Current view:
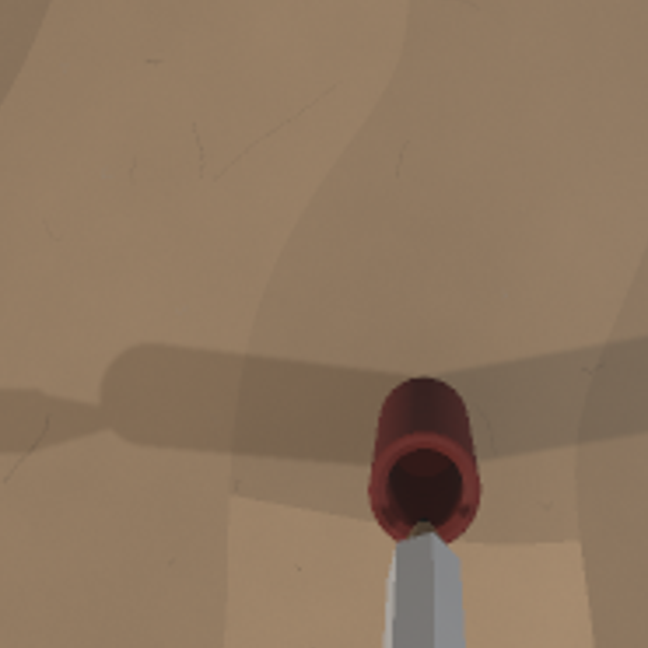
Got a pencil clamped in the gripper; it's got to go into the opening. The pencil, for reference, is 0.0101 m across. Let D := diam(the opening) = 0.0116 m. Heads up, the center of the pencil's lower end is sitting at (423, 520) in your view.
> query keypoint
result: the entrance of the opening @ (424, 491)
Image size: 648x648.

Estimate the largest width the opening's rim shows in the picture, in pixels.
82 px
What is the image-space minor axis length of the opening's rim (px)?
78 px
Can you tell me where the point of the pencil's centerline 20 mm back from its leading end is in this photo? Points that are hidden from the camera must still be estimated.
(423, 582)
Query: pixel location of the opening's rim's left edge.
(385, 491)
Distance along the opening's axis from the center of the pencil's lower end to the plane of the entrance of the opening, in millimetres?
Unclear when looking along the axis: about 0 to 16 mm. A side view would help.
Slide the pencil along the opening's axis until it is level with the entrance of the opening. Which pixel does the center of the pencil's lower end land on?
(423, 517)
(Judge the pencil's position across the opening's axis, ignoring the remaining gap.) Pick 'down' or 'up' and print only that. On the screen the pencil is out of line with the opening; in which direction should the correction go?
up
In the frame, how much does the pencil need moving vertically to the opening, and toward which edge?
3.8 mm, toward the top edge
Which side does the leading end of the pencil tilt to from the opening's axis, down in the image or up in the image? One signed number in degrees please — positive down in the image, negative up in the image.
-8
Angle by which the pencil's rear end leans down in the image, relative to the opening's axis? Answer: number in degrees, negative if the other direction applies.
8
